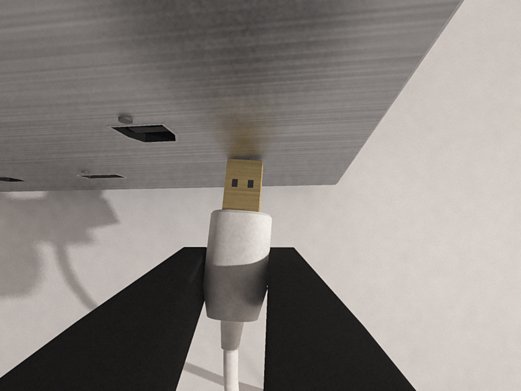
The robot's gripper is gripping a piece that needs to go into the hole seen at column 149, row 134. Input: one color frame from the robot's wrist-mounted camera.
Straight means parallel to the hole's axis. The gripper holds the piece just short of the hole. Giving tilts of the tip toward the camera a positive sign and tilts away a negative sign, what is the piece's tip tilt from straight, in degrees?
-4°

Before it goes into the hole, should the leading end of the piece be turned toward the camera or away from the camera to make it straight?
toward

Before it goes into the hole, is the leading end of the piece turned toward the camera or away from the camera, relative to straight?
away

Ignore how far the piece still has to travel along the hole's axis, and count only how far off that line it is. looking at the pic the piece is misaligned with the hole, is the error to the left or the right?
to the right

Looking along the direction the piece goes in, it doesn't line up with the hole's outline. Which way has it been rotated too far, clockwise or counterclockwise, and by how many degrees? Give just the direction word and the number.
clockwise 5

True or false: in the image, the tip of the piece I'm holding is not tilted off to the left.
True

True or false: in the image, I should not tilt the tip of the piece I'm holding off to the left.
False

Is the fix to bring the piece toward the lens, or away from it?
Toward the lens, 15 mm.

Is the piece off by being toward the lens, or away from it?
Away from the lens, 15 mm.
